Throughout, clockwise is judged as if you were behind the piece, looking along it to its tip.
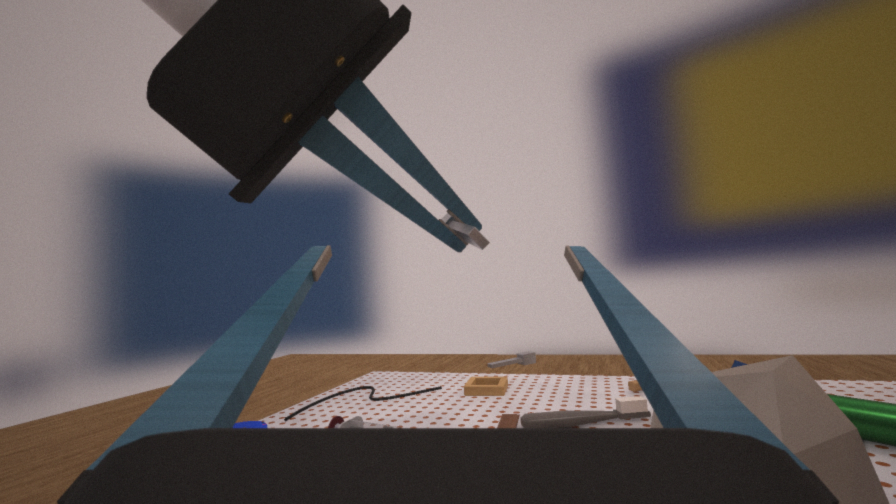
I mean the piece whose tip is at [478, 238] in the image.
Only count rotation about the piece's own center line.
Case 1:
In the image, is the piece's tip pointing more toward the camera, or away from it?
toward
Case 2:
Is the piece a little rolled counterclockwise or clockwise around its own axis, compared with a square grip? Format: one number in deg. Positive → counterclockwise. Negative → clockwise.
3
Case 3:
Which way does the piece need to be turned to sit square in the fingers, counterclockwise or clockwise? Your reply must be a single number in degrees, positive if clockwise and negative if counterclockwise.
3
